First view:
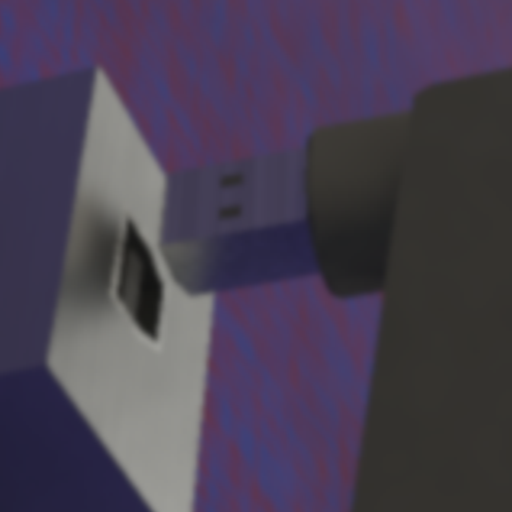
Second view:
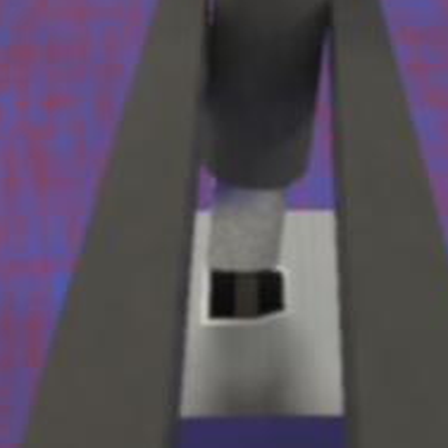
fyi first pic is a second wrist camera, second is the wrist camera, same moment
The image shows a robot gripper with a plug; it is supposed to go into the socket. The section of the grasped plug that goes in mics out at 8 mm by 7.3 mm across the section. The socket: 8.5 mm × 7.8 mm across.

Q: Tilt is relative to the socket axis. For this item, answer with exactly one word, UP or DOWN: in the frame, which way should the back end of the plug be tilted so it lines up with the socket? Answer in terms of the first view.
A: UP
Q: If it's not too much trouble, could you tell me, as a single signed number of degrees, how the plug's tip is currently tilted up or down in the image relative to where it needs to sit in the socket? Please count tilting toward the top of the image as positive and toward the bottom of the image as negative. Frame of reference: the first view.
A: +2°
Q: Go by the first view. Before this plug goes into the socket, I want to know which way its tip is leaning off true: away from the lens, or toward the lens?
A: Toward the lens
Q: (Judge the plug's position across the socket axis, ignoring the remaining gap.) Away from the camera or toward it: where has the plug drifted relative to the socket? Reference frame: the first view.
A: Away from it
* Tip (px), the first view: (174, 241)
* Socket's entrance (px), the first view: (141, 284)
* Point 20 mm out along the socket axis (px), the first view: (384, 233)
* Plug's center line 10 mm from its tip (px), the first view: (297, 218)
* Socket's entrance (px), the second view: (246, 291)
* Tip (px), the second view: (242, 248)
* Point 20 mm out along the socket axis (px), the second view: (247, 129)
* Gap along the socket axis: 2.6 mm
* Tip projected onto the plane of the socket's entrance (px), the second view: (242, 268)
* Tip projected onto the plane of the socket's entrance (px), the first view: (144, 247)
